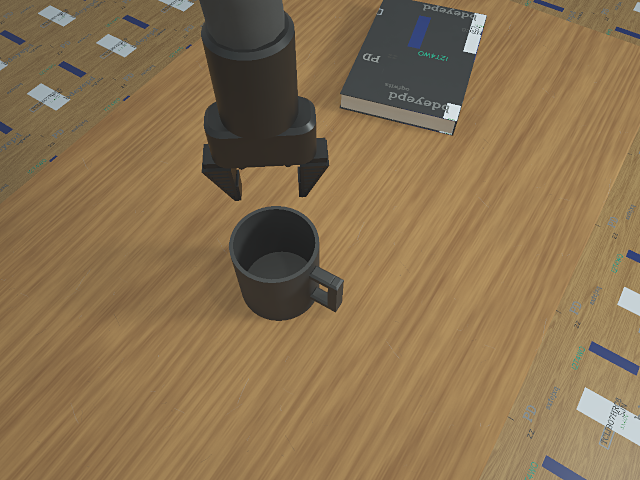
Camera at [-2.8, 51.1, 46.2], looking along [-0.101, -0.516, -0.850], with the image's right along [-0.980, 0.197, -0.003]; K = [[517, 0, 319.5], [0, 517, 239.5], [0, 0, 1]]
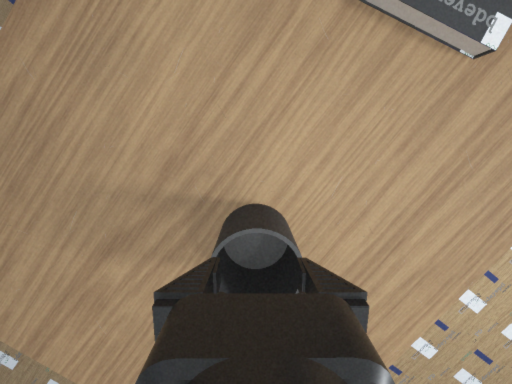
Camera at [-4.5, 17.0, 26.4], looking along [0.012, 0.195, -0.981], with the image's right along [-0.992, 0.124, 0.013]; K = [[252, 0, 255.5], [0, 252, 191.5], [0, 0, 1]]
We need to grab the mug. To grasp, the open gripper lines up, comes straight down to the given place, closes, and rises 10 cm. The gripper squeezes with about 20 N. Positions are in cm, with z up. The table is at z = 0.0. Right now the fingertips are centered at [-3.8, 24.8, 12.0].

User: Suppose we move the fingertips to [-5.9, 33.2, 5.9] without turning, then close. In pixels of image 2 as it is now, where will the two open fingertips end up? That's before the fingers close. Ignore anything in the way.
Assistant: [264, 318] and [315, 317]

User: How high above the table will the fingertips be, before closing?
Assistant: 5.9 cm

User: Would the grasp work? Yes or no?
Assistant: No
